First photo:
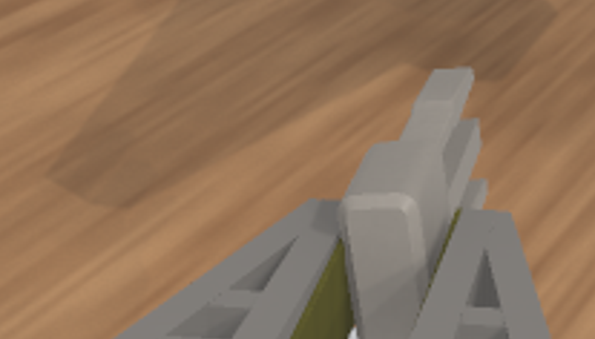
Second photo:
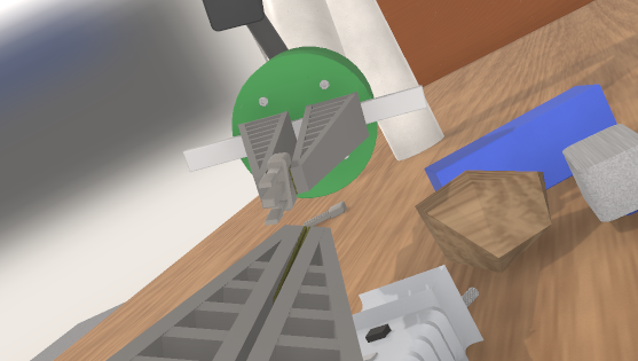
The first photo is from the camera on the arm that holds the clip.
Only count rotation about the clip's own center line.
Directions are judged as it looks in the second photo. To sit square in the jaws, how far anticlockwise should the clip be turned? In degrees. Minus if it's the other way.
8

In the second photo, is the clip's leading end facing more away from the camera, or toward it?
Toward
